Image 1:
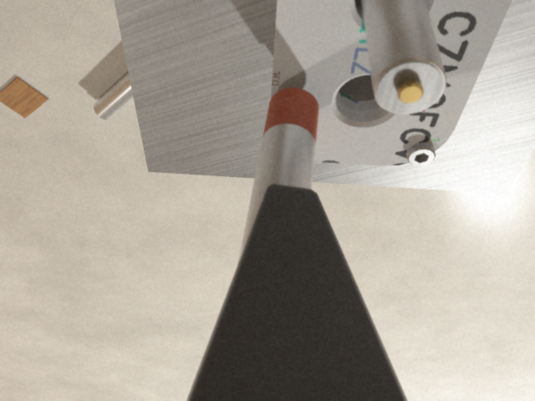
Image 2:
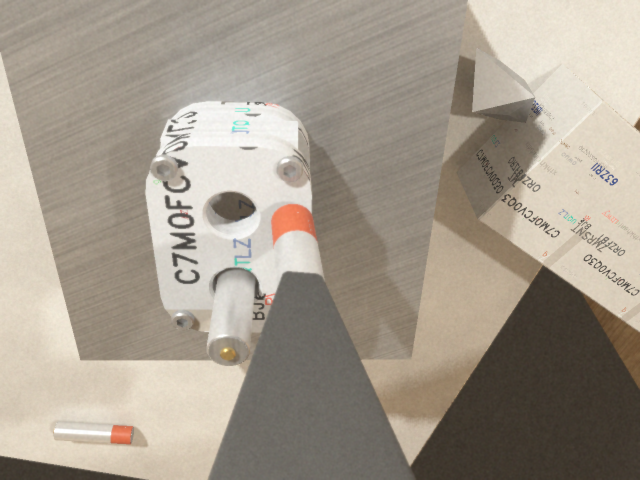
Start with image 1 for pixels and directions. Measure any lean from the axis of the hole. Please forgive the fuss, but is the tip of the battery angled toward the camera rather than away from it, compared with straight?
No
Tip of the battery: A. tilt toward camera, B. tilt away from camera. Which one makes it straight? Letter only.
A
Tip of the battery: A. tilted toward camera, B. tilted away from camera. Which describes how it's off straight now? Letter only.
B
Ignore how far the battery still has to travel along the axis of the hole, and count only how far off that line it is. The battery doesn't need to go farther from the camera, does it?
Yes, it does.
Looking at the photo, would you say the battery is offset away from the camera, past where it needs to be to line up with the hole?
No
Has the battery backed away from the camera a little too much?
No
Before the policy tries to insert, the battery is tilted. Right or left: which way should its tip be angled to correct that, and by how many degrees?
Left, 4.3 degrees
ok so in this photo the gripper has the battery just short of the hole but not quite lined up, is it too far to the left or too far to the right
too far to the left
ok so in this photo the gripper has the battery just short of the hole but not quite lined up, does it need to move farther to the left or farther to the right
farther to the right
